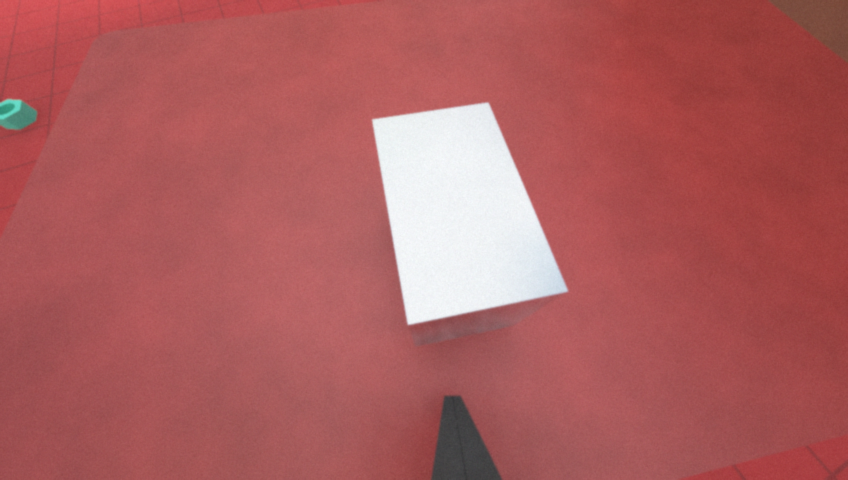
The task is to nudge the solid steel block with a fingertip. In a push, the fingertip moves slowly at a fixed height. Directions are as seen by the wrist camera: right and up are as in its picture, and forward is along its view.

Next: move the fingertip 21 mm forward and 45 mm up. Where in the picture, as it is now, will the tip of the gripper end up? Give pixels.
(448, 293)

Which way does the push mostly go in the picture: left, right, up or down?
up

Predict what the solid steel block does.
It slides along with almost no turn.
